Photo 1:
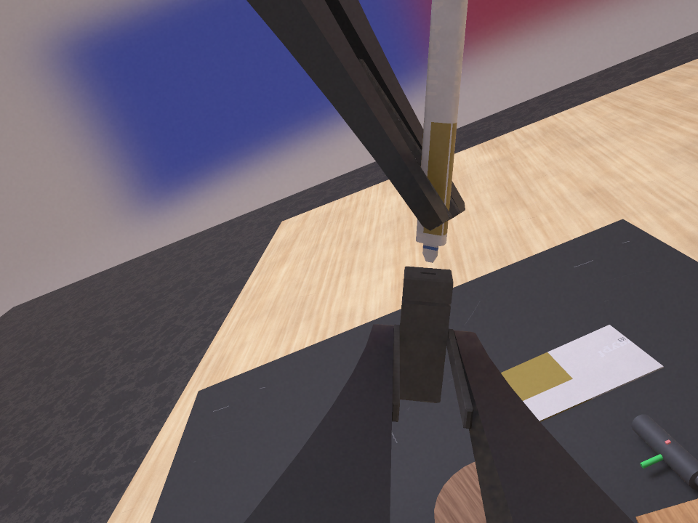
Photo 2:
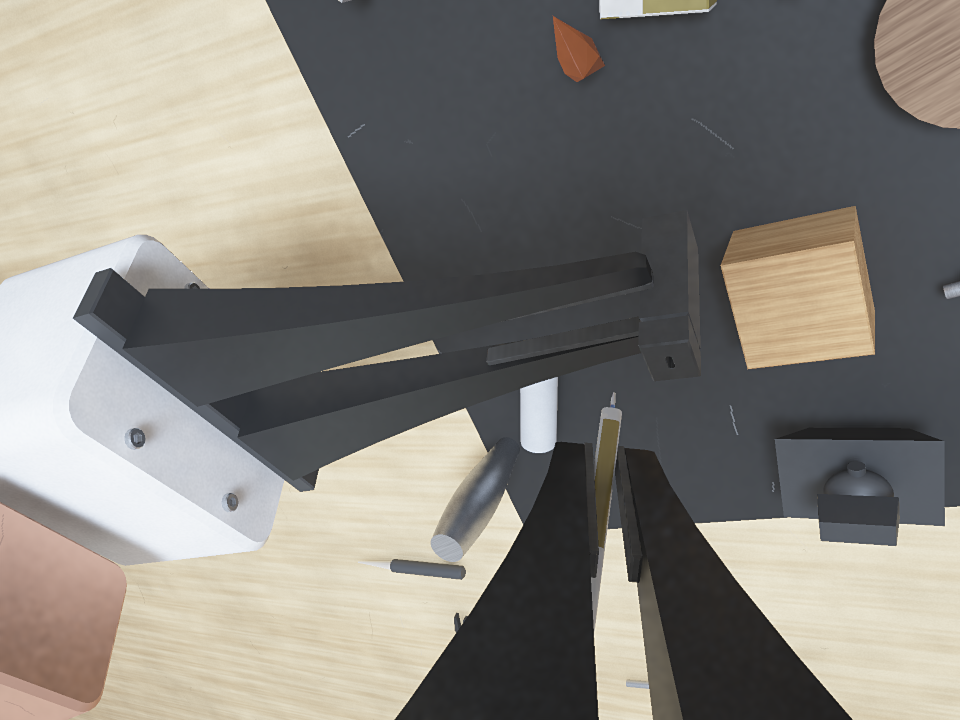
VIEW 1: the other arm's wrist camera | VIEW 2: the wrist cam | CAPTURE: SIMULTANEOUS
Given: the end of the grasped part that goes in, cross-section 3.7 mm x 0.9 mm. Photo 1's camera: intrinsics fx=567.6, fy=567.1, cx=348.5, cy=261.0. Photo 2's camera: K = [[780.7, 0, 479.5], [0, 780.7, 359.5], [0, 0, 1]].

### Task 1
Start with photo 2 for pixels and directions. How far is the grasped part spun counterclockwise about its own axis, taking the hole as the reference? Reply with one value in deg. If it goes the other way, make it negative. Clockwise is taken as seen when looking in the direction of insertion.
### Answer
-20
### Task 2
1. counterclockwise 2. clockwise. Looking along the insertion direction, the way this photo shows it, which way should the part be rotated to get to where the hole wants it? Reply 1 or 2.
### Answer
1
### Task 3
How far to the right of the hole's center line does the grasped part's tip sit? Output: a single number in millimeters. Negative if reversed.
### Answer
-10.5
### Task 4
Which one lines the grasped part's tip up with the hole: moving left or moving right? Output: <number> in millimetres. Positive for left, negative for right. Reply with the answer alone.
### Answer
-10.5
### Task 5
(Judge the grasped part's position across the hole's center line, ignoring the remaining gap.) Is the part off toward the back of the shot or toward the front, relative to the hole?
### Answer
Toward the back
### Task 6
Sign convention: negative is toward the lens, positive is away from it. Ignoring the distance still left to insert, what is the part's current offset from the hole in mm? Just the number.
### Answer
2.2
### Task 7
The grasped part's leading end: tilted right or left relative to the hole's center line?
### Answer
right
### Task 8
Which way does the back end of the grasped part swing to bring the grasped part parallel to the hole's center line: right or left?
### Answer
right
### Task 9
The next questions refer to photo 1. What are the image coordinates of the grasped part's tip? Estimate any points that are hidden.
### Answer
[429, 261]
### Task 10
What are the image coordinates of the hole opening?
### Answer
[428, 273]
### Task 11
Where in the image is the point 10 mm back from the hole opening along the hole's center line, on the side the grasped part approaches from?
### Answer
[432, 235]
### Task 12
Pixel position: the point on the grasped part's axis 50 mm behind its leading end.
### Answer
[447, 31]
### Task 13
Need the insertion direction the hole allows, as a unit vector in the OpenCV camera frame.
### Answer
[-0.05, 0.95, 0.31]
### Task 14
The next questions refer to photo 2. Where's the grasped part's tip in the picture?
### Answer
[613, 395]
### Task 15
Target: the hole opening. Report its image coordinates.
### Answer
[670, 362]
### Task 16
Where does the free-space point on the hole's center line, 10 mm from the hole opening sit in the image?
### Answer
[670, 406]
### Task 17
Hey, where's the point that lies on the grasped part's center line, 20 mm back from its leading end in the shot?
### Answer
[601, 488]
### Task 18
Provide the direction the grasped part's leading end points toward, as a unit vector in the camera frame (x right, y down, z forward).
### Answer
[0.21, -0.81, 0.55]
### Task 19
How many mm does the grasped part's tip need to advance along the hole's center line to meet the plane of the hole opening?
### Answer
6.4 mm
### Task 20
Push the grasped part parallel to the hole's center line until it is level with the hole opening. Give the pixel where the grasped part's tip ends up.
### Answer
[615, 367]
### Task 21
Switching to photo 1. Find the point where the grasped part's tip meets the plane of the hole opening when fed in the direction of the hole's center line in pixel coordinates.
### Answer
[427, 287]
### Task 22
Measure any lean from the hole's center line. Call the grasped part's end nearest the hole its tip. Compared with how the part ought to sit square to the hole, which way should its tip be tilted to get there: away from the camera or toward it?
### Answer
Toward it
